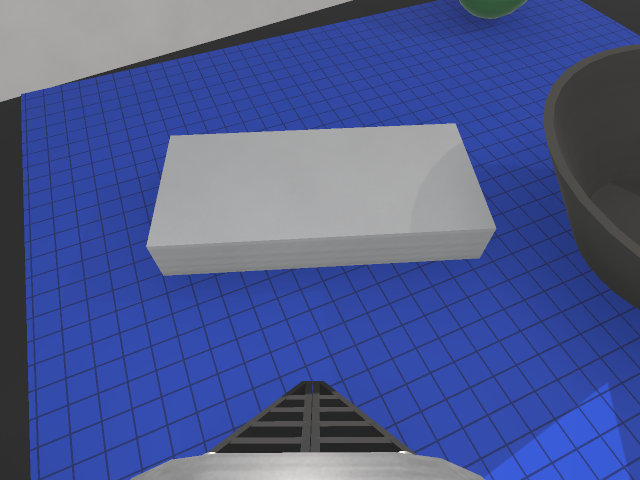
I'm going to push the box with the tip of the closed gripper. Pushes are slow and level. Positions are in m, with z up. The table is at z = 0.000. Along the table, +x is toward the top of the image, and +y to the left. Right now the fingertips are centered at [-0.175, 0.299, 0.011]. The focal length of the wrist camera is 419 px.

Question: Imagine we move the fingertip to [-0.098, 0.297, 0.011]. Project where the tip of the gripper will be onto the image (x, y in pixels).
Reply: [318, 204]

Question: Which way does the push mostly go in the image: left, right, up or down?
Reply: up

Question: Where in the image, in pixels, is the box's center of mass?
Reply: [318, 194]

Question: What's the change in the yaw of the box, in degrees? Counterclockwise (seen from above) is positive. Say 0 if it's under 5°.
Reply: 0

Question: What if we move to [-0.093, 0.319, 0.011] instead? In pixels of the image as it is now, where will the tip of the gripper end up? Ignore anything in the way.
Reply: [268, 194]

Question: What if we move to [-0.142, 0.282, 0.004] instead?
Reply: [359, 304]
